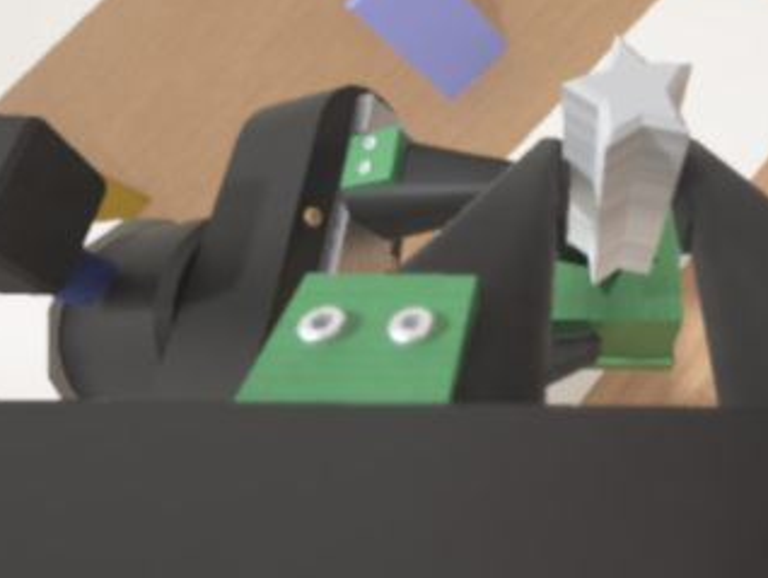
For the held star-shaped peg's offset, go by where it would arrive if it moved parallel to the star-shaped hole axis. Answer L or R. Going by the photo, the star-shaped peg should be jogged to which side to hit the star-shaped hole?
L
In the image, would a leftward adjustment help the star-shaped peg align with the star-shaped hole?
Yes
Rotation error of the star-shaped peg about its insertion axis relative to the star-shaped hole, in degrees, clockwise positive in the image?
+24
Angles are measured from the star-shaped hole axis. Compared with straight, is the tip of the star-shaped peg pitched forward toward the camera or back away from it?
The tip is pitched back away from the camera.
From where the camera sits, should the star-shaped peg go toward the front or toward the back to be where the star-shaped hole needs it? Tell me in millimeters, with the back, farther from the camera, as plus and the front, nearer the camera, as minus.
+5 mm
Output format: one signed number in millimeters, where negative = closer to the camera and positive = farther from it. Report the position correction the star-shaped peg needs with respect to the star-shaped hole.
5
